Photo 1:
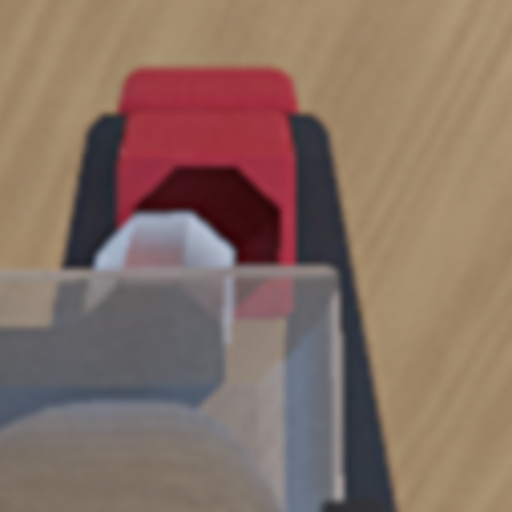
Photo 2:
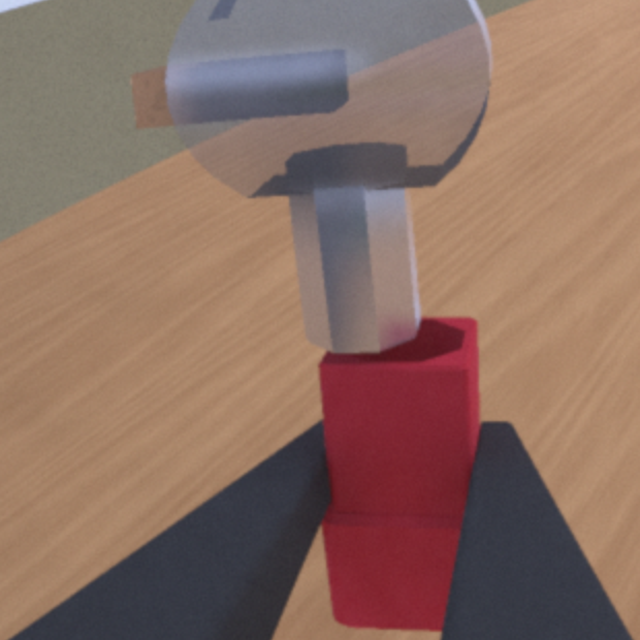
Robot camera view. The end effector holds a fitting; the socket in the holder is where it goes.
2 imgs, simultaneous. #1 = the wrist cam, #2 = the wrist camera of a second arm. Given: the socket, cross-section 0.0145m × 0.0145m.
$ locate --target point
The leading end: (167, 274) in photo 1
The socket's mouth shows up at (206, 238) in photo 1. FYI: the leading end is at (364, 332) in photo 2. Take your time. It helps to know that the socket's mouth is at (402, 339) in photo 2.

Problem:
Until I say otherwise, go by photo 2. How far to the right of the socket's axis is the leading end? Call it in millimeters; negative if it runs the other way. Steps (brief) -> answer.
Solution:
Leading end at (364, 332), socket at (402, 339)
Gap along the axis ≈ 2.0 mm
Pushed straight in, it lands at (365, 348)
Its miss has a component of 36.9 px to the left
Scale that way ≈ 8.58 px/mm
Offset = 36.9 / 8.58 = 4.3 mm
Answer: -4.3

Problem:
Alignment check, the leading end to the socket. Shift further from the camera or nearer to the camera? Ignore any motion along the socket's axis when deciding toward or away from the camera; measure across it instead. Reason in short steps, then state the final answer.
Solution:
Photo 2: leading end at (364, 332), socket at (402, 339)
Photo 1: leading end at (167, 274), socket at (206, 238)
Let g be the gap along the axis, d the offset away from photo 2's camera, and s the offset to the right in photo 2
s ≈ -4.3 mm
In photo 2 it looks 1.0 mm out along the axis: 0.94 g + 0.35 d + 0.01 s = 1.0
In photo 1 it looks 3.6 mm out along the axis: 0.29 g - 0.94 d - 0.18 s = 3.6
Solving: g = 2.0 mm, d = -2.4 mm
Answer: further

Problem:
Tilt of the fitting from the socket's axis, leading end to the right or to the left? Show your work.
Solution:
Leading end at (364, 332)
30 mm back along its center line: (339, 67)
If it were straight, that would be at (353, 66)
The difference has a component of 13.6 px to the left
At about 9.32 px/mm, that's 13.6 / 9.32 = 1.5 mm
Its back end leans asin(1.5 / 30) = 3° that way, so its leading end points to the right
Answer: right
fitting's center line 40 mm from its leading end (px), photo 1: (130, 448)
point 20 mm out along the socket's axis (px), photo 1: (205, 304)
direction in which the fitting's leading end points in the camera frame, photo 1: [-0.02, -0.29, 0.96]
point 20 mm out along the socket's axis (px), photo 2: (395, 170)
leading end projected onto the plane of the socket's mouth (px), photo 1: (167, 268)

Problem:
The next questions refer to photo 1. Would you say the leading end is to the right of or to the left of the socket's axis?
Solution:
left
